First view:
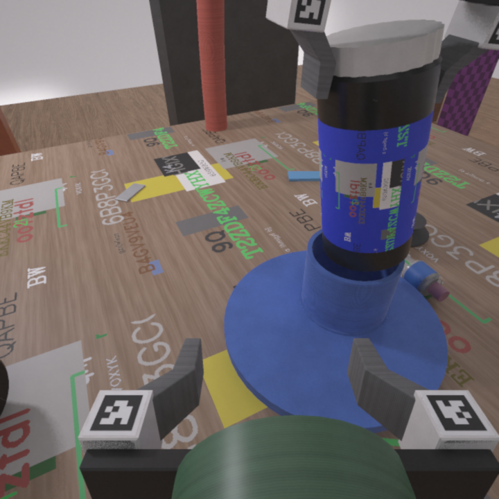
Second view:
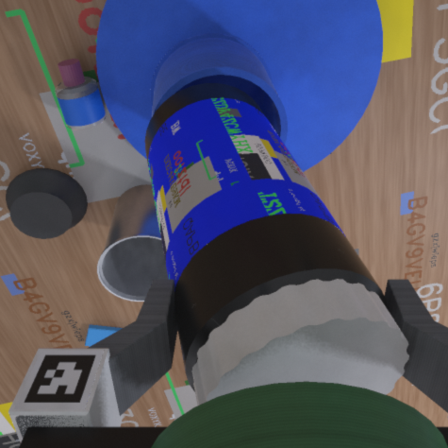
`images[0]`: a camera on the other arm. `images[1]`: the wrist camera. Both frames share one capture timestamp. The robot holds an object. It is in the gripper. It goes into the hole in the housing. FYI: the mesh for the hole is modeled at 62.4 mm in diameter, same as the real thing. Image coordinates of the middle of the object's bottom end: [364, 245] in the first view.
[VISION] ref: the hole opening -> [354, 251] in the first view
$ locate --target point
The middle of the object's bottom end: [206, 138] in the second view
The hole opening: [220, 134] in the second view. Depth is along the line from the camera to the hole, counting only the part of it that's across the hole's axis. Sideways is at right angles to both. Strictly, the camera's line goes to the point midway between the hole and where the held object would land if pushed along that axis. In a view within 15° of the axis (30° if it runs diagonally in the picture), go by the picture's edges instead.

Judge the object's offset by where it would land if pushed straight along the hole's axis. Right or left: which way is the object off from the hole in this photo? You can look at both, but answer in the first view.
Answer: It's off to the right.
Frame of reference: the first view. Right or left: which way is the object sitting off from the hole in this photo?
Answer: right
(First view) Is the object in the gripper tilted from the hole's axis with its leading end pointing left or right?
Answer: right
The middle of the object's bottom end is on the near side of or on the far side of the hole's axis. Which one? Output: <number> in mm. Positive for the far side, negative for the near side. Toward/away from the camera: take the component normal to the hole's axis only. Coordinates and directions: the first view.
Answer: 4.4
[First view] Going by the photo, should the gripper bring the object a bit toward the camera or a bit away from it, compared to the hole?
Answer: A bit toward the camera, 4.4 mm.
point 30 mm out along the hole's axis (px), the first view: [362, 217]
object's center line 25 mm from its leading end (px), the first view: [366, 216]
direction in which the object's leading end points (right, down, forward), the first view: [0.16, 0.76, 0.63]
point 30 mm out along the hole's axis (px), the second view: [226, 164]
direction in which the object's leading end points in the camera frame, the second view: [-0.26, -0.54, 0.80]
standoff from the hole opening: 4.3 mm
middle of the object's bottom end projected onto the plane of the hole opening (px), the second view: [206, 134]
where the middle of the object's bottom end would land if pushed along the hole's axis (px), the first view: [363, 249]
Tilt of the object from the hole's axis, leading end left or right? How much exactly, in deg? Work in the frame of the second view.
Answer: left, 8°
